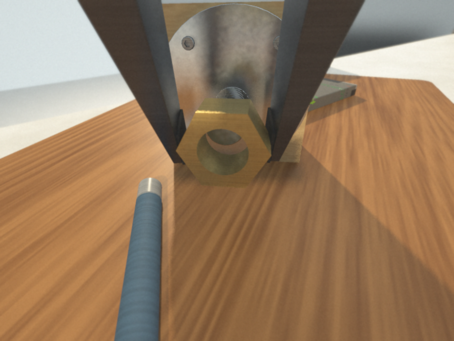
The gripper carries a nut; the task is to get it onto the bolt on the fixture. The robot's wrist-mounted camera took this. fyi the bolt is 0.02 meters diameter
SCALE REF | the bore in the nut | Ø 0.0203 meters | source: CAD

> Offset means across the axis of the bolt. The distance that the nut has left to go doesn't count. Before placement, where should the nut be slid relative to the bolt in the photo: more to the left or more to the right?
It should be slid more to the left.

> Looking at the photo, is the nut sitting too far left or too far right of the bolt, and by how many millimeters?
Too far right, 2.6 mm
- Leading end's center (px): (228, 134)
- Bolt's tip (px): (224, 127)
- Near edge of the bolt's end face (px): (230, 108)
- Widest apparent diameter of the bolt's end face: 40 px
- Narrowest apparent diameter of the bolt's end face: 36 px
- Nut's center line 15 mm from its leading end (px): (223, 150)
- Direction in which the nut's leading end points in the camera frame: [0.14, -0.54, 0.83]
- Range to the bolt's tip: 11.7 cm
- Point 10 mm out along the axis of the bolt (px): (221, 136)
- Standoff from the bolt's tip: 5.0 mm
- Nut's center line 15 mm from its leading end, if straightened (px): (223, 150)
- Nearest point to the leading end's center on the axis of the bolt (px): (222, 131)
